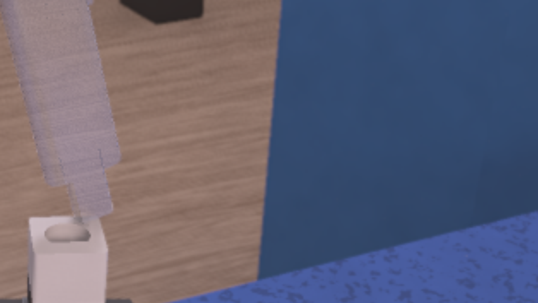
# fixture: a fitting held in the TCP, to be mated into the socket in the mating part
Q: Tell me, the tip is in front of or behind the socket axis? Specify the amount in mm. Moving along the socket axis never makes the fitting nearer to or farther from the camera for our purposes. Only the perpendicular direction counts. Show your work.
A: Tip at (93, 213), socket at (67, 234)
Gap along the axis ≈ 1.3 mm
Pushed straight in, it lands at (93, 219)
Its miss has a component of 16.7 px away from the viewer
Scale that way ≈ 2.67 px/mm
Offset = 16.7 / 2.67 = 6.3 mm
Final answer: 6.3 mm behind
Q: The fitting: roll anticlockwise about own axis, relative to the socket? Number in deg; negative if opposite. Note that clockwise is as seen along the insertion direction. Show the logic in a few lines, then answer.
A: Across its tip, its midline runs from (75, 220) to (111, 206)
Matched to the socket, that would run from (74, 217) to (113, 208)
So it's rolled about 16° anticlockwise
Final answer: +16
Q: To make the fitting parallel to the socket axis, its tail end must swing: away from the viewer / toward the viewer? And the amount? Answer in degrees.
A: 5° away
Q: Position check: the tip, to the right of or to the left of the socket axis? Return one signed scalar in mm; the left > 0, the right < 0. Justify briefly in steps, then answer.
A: Tip at (93, 213), socket at (67, 234)
Gap along the axis ≈ 1.3 mm
Pushed straight in, it lands at (93, 219)
Its miss has a component of 25.1 px to the right
Scale that way ≈ 5.44 px/mm
Offset = 25.1 / 5.44 = 4.6 mm
Final answer: -4.6
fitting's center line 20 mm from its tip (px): (71, 121)
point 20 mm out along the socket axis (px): (71, 134)
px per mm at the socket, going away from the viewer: 2.8
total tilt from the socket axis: 15°
